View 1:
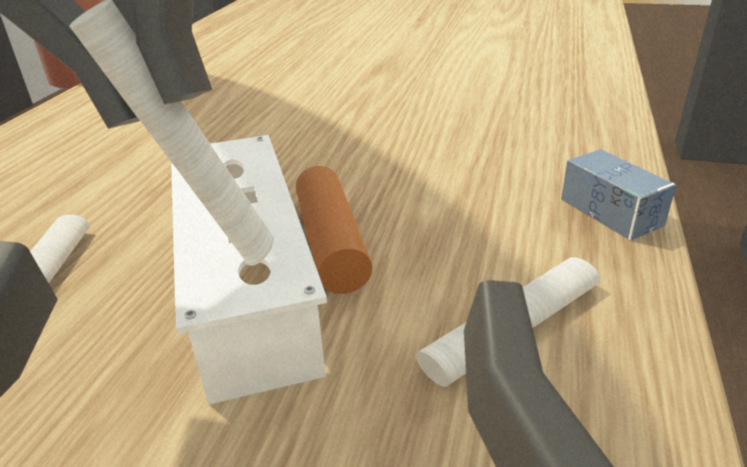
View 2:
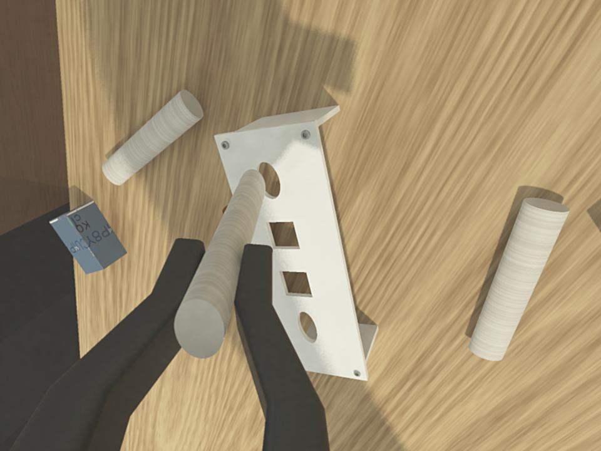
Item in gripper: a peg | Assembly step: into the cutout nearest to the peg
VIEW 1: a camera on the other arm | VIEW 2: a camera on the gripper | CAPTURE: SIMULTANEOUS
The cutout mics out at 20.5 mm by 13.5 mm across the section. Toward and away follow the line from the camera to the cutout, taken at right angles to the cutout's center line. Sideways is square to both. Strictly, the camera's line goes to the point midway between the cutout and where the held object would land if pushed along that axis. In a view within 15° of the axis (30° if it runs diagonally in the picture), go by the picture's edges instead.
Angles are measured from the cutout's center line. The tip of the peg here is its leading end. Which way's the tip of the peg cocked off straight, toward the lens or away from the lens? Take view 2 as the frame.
Away
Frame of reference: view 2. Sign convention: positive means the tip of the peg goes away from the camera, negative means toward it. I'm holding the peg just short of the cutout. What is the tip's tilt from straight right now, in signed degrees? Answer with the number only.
19
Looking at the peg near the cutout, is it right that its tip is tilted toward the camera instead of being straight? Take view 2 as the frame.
No
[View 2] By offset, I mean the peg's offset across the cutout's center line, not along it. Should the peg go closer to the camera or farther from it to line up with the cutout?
Closer
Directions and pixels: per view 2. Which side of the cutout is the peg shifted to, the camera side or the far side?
The far side, 2.9 mm.
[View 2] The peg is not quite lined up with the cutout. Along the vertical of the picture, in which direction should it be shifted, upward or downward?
Downward
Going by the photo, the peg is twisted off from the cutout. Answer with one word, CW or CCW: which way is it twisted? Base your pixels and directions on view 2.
CW
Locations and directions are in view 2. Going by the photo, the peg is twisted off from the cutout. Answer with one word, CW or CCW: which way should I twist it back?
CCW
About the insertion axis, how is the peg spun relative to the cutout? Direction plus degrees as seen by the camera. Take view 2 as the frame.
CW 17°
